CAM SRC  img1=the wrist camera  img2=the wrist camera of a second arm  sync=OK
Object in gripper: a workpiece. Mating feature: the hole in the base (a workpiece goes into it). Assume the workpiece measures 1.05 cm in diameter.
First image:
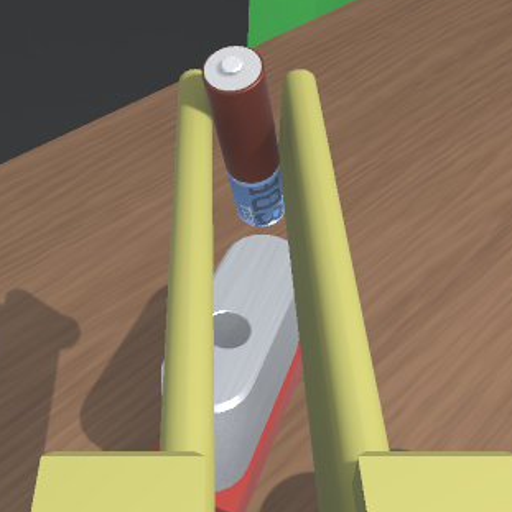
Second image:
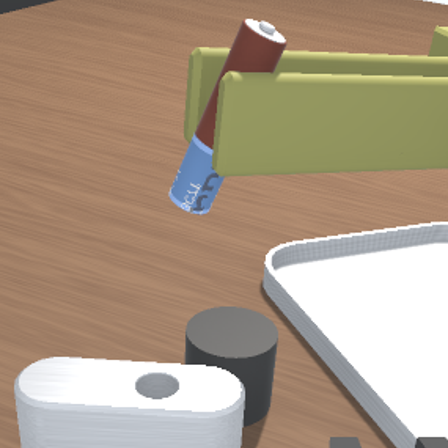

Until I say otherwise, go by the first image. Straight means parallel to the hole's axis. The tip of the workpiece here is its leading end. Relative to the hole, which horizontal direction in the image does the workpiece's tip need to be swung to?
Left

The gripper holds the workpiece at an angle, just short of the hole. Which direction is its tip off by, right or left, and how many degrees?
Right, 8 degrees

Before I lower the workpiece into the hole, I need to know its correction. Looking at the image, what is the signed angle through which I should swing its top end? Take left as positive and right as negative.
-8°

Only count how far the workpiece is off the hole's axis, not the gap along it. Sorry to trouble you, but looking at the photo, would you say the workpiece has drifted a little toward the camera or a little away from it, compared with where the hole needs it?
toward

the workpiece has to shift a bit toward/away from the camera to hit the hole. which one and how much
away, 9 mm

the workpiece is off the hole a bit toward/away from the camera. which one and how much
toward, 9 mm

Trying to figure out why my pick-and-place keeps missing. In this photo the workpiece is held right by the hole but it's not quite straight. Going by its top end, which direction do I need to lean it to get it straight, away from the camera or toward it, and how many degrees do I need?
Away from the camera, 19°

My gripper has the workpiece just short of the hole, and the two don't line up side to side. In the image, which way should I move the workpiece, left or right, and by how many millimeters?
Left, 7 mm
